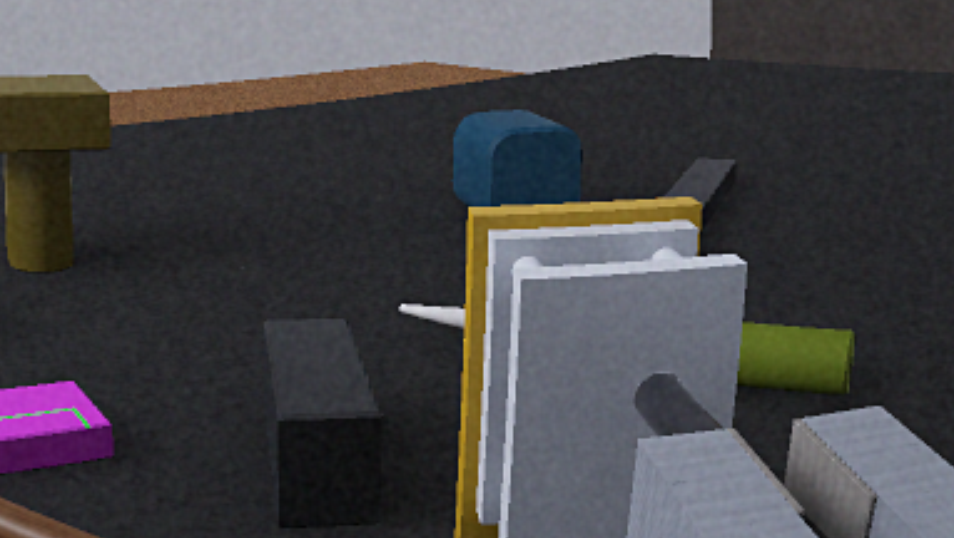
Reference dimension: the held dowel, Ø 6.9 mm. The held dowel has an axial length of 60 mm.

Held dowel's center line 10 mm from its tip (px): (681, 423)
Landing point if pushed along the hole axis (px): (633, 365)
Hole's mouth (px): (659, 394)
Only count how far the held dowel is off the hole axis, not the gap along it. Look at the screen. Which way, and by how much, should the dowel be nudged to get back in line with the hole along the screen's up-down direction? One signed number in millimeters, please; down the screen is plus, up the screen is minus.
+5.1 mm
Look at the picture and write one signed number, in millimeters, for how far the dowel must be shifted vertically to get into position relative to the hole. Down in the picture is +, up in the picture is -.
+5.1 mm
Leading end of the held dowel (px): (658, 396)
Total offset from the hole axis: 6.7 mm
